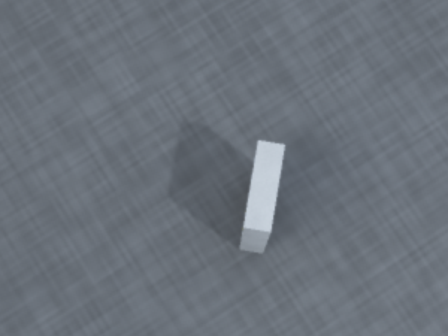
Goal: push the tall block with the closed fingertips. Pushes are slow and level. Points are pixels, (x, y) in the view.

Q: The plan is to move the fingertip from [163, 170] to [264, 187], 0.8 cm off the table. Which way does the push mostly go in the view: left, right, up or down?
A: right

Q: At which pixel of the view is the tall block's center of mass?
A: [260, 200]

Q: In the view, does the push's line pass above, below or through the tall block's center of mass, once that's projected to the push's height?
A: Above it

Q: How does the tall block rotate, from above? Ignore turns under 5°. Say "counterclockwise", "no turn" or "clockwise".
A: clockwise
